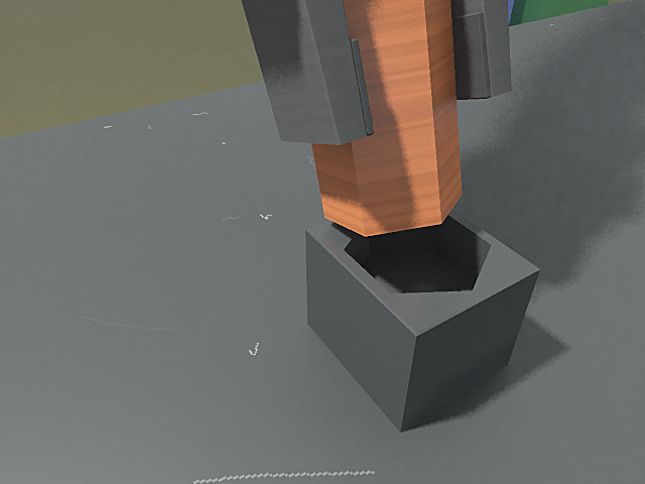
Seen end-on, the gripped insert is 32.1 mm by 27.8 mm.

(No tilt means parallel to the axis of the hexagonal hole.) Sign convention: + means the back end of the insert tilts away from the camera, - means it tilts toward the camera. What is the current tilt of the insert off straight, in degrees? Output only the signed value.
+11
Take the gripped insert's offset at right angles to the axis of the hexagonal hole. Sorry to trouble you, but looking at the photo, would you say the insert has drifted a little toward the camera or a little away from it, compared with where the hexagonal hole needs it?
away
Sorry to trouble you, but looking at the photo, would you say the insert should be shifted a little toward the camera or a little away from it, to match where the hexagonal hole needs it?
toward
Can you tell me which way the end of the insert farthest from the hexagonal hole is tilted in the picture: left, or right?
Left
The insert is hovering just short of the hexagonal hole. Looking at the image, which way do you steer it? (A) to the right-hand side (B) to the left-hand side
A
